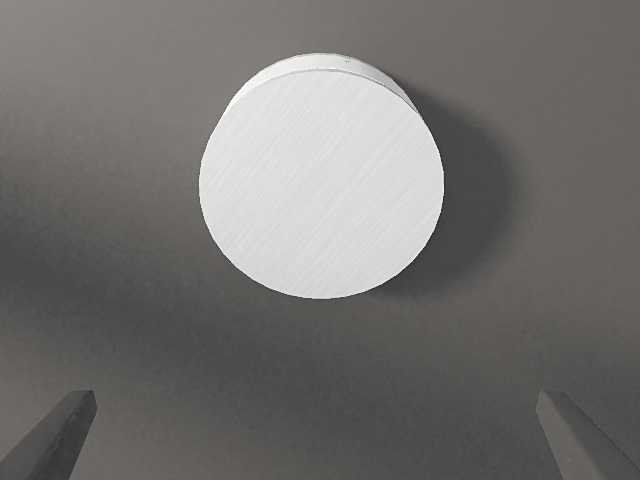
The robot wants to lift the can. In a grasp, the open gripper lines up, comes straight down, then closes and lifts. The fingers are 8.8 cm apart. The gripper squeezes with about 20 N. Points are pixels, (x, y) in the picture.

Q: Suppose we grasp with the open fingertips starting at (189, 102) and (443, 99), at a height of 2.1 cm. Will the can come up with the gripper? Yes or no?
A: No
